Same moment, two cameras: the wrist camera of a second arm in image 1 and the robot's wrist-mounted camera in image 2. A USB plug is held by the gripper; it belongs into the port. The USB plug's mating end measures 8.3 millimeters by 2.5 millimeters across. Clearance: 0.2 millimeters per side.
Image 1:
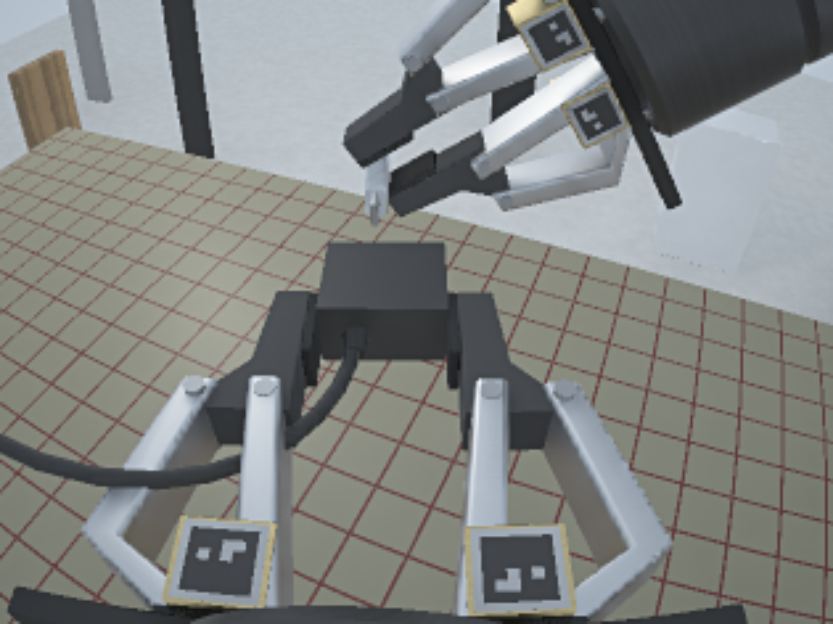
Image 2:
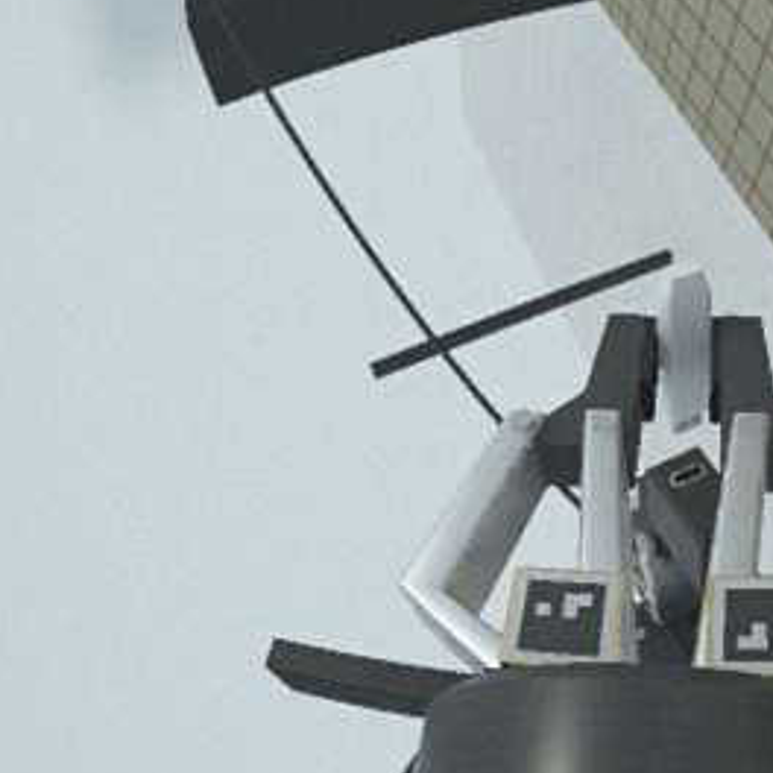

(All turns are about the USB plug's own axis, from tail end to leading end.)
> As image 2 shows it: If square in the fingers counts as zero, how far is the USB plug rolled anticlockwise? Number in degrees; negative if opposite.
31

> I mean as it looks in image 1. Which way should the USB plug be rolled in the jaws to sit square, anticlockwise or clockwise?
Anticlockwise

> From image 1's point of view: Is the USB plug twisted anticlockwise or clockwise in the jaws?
Clockwise
